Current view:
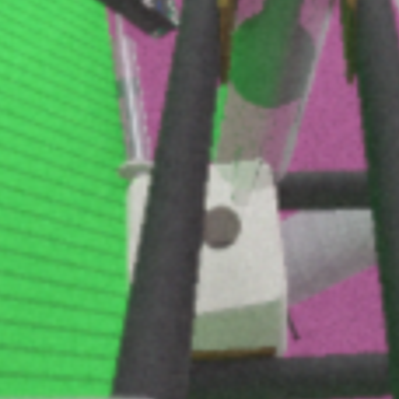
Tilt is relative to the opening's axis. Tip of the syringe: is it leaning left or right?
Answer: Left.
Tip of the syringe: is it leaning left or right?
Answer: Left.
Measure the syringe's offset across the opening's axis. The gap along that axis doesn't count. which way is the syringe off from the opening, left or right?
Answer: right
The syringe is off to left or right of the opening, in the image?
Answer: Right
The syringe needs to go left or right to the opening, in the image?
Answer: Left
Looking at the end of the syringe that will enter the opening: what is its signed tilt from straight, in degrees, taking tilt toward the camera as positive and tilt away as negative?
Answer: -2.1°
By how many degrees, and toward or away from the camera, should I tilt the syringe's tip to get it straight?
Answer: 2.1 degrees, toward the camera.
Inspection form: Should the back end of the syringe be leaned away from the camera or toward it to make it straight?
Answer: The back end should be leaned 2.1° away from the camera.
